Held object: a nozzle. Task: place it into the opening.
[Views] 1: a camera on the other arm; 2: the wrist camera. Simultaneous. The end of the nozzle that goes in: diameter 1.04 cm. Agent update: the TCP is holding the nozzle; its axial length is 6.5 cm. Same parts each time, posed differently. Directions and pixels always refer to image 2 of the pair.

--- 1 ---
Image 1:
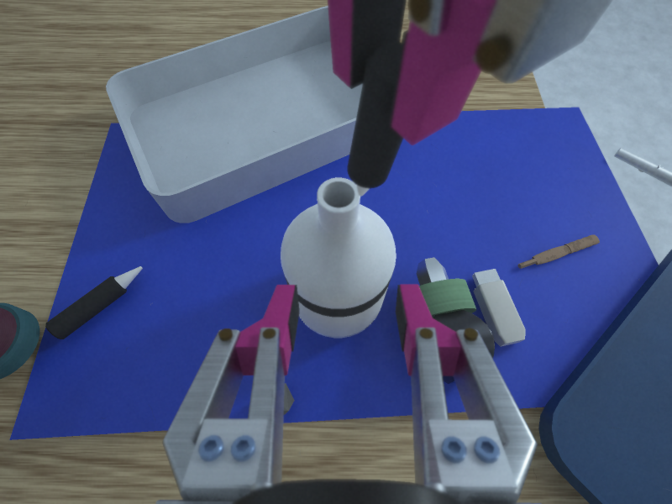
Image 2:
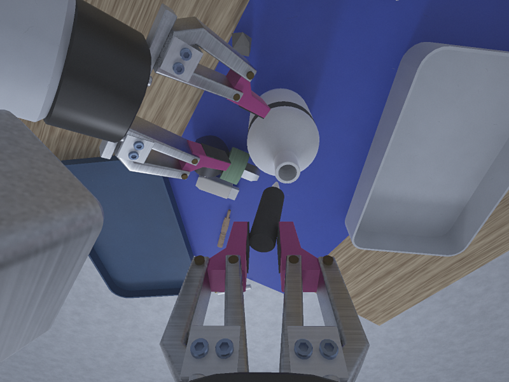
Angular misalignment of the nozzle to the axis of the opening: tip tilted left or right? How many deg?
right, 9°
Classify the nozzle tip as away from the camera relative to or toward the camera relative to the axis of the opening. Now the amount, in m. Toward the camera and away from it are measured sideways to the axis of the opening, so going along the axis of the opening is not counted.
away, 0.004 m
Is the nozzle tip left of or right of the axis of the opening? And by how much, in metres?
left, 0.009 m
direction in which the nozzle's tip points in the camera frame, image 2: [0.18, -0.53, 0.83]

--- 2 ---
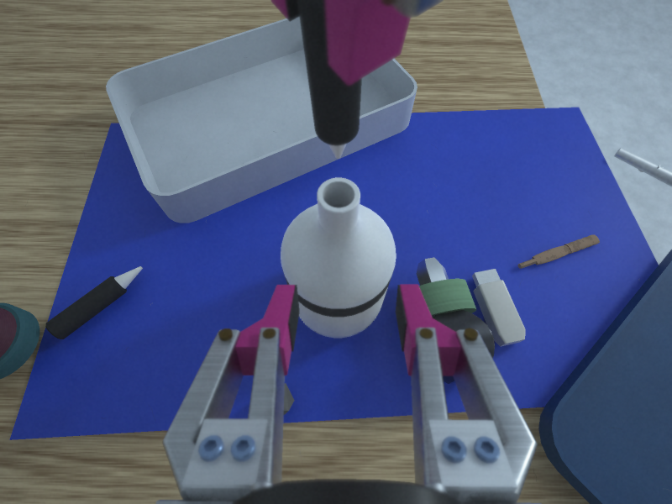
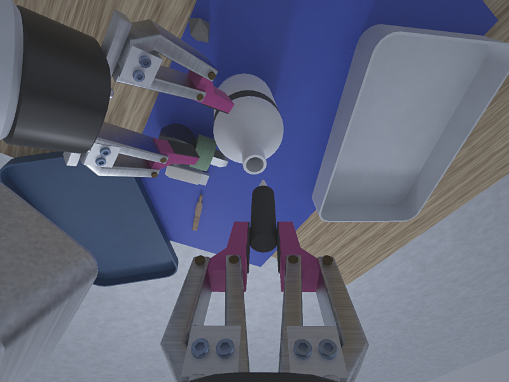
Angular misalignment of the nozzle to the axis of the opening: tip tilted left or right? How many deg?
right, 6°
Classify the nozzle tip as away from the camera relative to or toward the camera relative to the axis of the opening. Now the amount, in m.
away, 0.003 m
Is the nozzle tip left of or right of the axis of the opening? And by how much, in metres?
right, 0.004 m
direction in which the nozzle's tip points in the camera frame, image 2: [0.01, -0.55, 0.84]

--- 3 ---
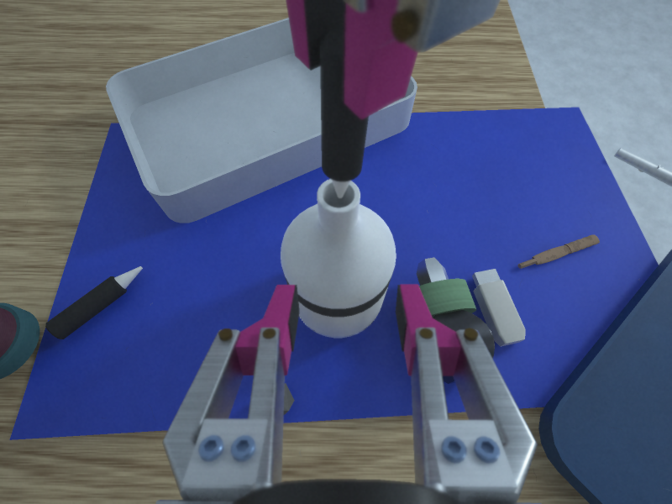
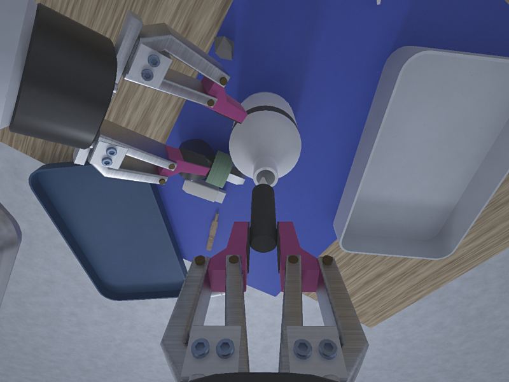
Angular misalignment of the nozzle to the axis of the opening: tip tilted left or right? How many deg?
0°
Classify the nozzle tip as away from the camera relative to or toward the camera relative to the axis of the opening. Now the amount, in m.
toward, 0.001 m
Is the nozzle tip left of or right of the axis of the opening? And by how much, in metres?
left, 0.002 m
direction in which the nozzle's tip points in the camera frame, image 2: [0.01, -0.58, 0.81]

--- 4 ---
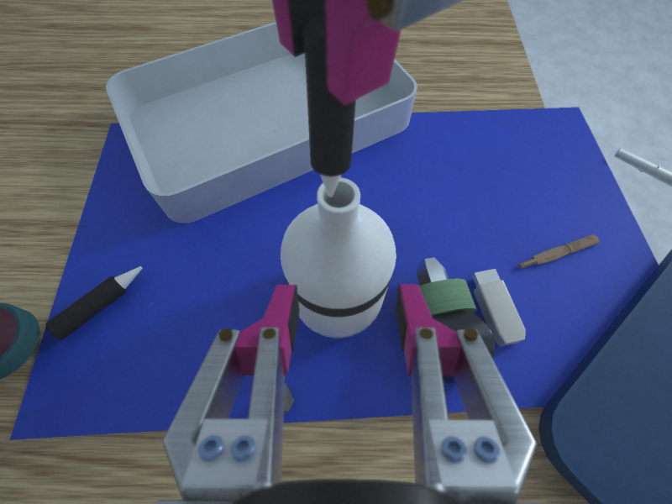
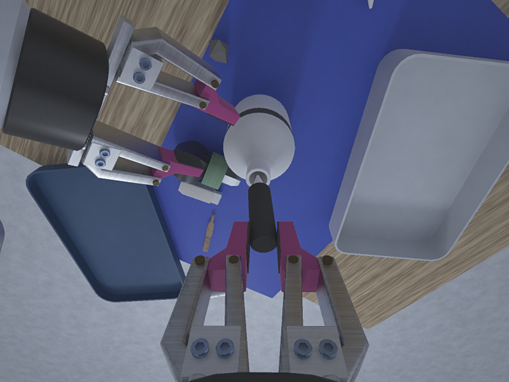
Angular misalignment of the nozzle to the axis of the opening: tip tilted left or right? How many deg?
left, 4°
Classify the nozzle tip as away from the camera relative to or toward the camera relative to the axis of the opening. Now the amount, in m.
toward, 0.004 m
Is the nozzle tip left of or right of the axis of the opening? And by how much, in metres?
0.000 m
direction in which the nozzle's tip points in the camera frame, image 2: [-0.05, -0.61, 0.79]
